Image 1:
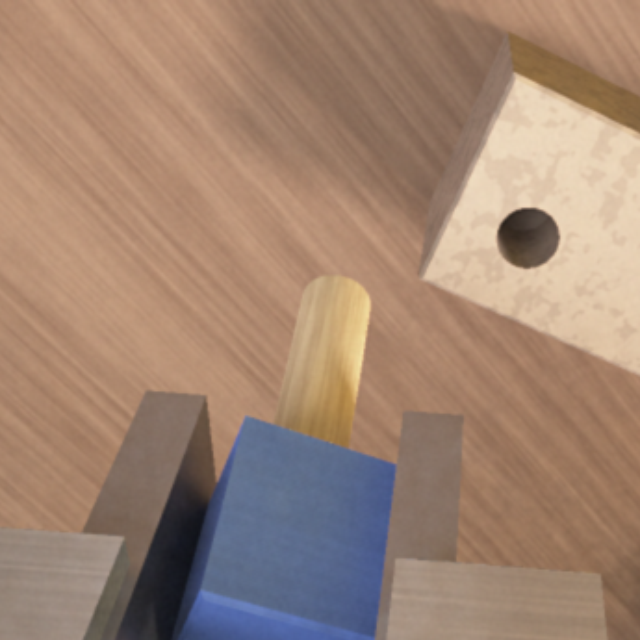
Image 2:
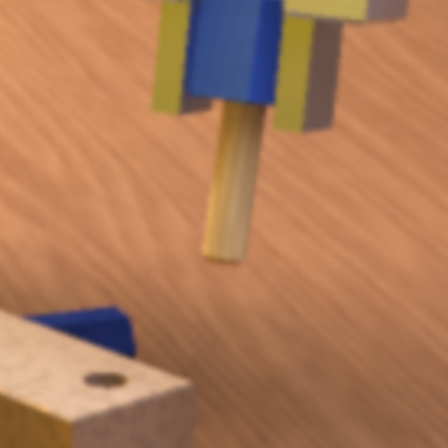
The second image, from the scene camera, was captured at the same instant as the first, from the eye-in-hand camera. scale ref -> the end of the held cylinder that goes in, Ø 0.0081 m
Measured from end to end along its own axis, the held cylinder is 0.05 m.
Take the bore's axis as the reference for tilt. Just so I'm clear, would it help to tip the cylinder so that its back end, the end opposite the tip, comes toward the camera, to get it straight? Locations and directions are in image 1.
Yes

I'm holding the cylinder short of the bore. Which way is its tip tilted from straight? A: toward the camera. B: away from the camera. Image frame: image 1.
A
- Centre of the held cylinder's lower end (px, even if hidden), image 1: (337, 296)
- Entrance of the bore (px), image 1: (528, 238)
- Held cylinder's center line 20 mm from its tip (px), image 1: (315, 414)
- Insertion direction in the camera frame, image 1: [0.04, -0.50, 0.86]
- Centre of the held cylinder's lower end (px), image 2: (222, 263)
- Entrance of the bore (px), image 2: (105, 380)
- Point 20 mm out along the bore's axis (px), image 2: (107, 281)
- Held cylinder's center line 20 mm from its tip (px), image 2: (237, 157)
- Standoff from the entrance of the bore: 27 mm
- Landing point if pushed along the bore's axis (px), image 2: (218, 401)
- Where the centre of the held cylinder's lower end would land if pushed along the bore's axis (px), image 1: (361, 225)

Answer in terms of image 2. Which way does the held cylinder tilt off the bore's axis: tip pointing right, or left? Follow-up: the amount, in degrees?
Left, 7°

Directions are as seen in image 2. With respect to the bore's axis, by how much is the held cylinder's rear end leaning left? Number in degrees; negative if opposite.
-7
